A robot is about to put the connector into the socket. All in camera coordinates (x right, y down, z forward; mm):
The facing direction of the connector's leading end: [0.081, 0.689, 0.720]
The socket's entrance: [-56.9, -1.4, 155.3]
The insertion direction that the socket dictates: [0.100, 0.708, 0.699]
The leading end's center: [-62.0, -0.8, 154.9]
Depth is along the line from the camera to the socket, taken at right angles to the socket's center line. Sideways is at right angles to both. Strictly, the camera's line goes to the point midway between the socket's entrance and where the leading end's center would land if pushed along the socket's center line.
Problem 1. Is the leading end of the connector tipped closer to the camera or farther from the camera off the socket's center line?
farther

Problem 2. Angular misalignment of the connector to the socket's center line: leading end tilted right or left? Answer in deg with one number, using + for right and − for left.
0

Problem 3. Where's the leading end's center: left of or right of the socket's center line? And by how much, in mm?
4.7 mm left
